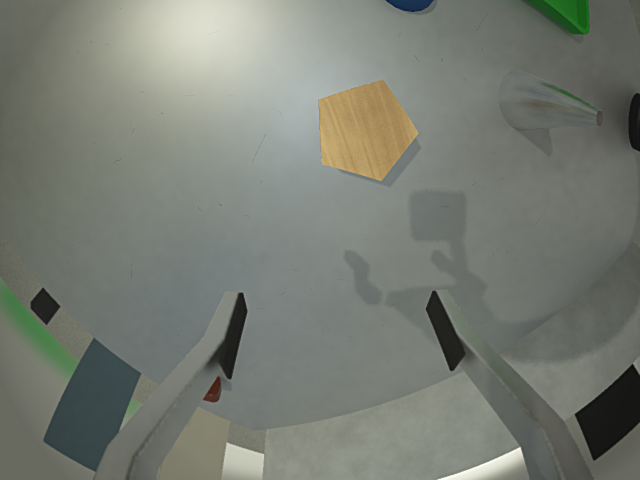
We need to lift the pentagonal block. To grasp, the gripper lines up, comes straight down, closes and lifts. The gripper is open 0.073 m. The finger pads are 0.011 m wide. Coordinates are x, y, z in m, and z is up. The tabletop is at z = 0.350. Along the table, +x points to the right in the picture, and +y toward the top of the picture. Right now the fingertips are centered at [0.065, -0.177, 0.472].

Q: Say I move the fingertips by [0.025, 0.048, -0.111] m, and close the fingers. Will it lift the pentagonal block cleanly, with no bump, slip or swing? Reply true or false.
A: true

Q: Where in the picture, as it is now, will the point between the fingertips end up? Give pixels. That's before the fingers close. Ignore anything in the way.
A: [364, 132]
